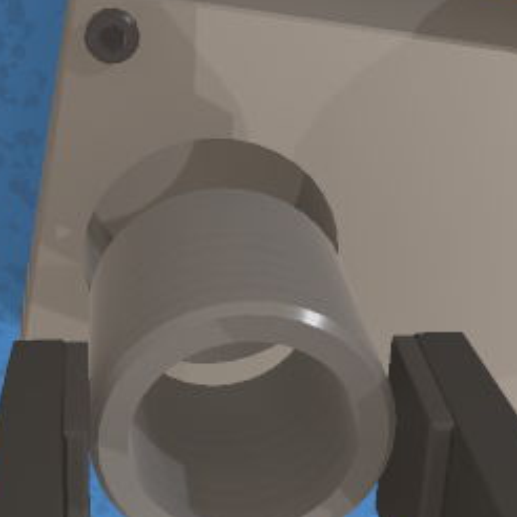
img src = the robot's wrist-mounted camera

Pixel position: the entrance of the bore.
(211, 255)
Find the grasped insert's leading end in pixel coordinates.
(218, 304)
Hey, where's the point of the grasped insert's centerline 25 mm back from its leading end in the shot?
(243, 434)
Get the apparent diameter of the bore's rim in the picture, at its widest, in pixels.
255 px
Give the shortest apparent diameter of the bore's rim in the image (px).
223 px
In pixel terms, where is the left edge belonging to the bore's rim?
(85, 278)
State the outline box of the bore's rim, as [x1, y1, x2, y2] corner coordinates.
[83, 138, 337, 363]
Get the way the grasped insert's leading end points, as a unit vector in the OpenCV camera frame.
[-0.05, -0.35, 0.93]
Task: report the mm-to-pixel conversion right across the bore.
7.5
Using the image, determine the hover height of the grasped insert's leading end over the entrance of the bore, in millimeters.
11.8 mm
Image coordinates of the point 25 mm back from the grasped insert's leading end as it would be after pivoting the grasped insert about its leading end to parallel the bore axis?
(242, 434)
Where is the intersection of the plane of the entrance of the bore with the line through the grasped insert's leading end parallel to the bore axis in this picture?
(209, 256)
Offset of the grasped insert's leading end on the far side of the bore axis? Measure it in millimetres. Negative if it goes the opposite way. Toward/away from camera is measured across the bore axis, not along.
+0.1
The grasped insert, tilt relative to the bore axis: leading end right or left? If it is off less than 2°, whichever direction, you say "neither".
neither
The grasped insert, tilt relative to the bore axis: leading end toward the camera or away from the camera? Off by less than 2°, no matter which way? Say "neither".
neither
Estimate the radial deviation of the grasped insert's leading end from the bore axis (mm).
0.3 mm
